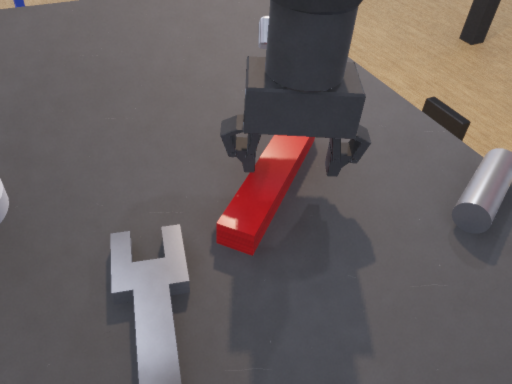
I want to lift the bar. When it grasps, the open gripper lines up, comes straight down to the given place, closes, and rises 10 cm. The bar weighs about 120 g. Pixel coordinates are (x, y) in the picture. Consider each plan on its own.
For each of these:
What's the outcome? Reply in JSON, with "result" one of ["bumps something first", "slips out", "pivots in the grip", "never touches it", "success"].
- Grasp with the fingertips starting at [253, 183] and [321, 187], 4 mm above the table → {"result": "bumps something first"}
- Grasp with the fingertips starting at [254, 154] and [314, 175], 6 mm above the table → {"result": "success"}
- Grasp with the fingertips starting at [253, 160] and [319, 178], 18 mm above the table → {"result": "success"}
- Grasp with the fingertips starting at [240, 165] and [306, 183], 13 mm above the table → {"result": "success"}
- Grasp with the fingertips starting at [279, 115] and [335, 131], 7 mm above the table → {"result": "never touches it"}
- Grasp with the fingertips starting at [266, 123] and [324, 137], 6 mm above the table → {"result": "success"}
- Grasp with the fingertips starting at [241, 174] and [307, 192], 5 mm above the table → {"result": "success"}
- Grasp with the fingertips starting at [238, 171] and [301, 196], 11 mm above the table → {"result": "success"}
